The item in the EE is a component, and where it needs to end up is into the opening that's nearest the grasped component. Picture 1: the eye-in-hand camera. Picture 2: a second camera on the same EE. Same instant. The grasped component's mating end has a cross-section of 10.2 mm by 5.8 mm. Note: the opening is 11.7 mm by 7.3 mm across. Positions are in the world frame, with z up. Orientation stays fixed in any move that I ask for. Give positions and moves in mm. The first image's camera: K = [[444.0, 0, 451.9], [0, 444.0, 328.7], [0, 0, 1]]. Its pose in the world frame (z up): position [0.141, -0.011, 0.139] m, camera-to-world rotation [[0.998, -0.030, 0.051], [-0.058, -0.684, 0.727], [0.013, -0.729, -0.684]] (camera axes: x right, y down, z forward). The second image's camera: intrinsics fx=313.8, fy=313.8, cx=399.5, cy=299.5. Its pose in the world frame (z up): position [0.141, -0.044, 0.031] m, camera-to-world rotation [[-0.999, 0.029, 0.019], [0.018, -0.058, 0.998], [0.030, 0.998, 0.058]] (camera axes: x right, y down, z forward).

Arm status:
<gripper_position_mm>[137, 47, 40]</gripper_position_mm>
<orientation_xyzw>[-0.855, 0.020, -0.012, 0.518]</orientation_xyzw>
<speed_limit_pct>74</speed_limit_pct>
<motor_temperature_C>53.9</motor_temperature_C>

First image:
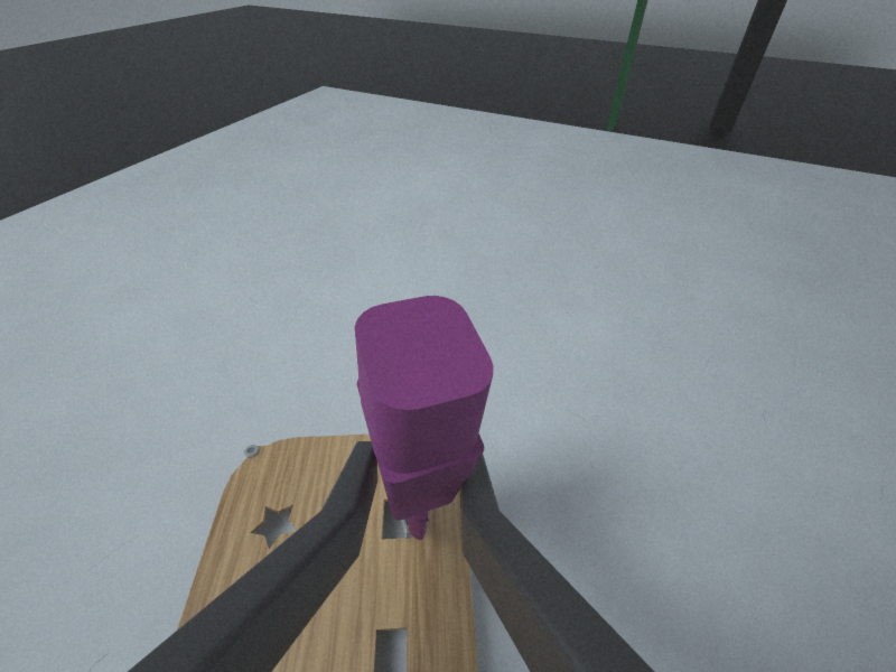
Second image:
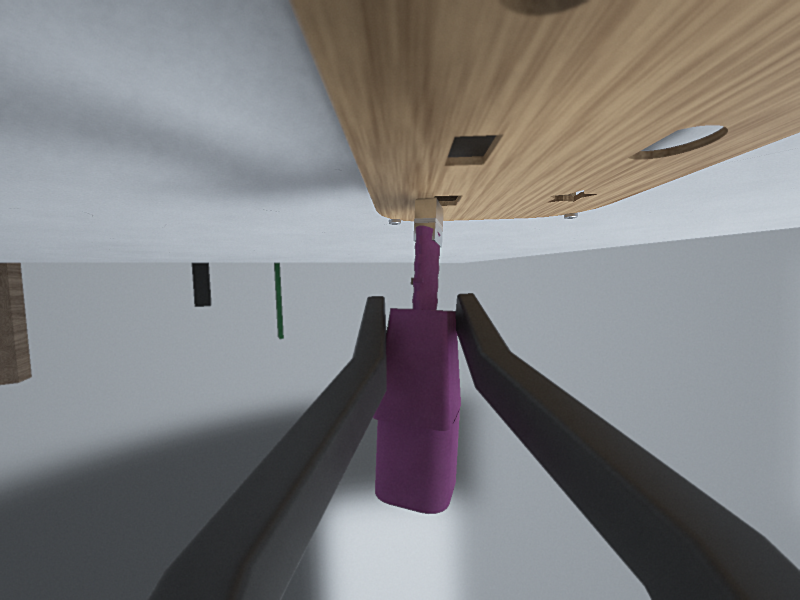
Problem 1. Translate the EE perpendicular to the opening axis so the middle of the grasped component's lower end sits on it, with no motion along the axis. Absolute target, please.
[132, 48, 40]
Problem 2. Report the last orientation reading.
[-0.855, 0.020, -0.012, 0.518]
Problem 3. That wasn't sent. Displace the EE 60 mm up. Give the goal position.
[137, 47, 100]
